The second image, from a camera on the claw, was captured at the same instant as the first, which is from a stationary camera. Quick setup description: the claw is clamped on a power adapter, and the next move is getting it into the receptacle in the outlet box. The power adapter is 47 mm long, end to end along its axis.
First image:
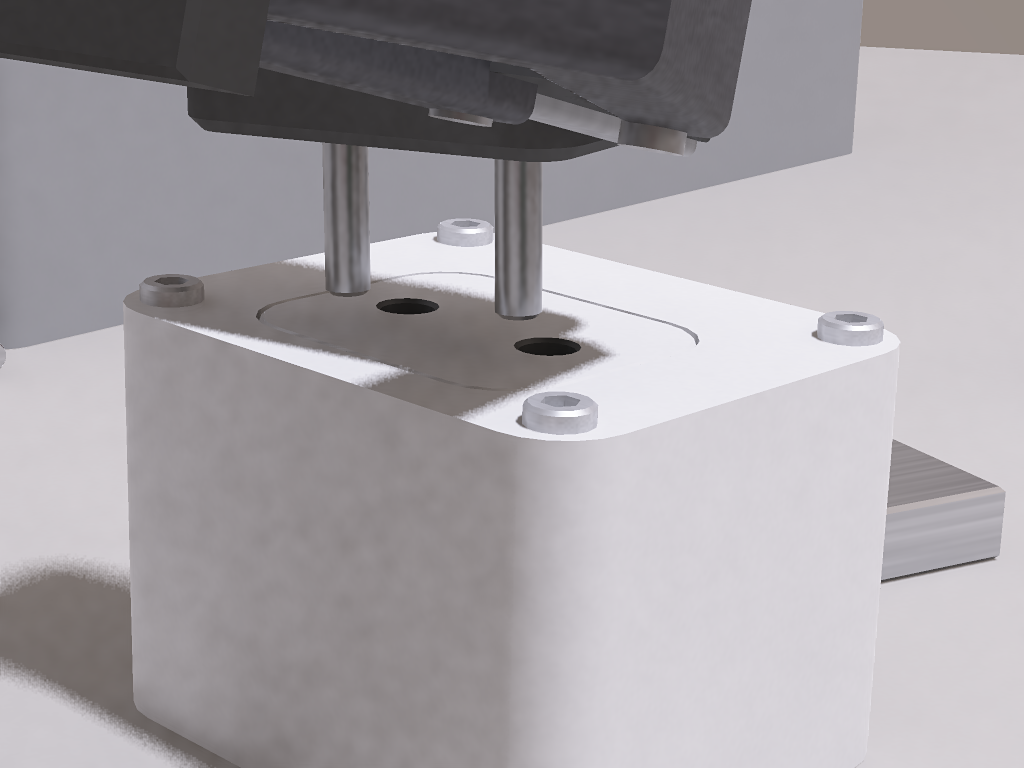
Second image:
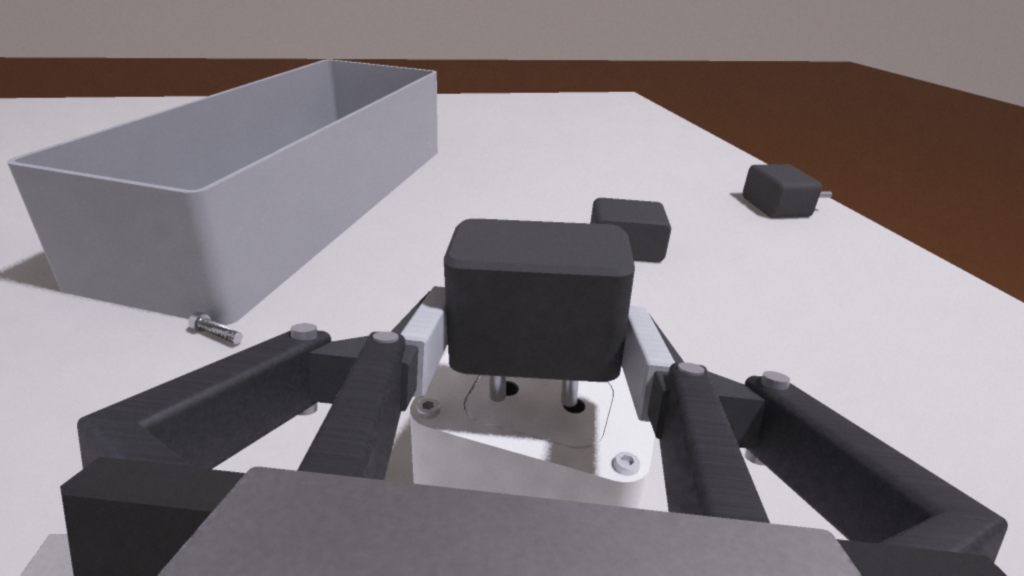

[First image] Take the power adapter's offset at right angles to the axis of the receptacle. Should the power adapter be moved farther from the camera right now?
Yes
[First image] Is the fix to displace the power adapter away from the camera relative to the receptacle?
Yes
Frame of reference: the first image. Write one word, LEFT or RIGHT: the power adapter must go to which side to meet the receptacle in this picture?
RIGHT
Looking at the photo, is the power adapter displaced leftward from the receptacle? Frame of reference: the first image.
Yes
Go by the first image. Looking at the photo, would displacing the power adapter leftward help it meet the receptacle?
No
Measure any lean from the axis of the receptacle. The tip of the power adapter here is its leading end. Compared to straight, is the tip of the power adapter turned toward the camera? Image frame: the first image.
Yes
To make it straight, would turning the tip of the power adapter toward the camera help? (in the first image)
No
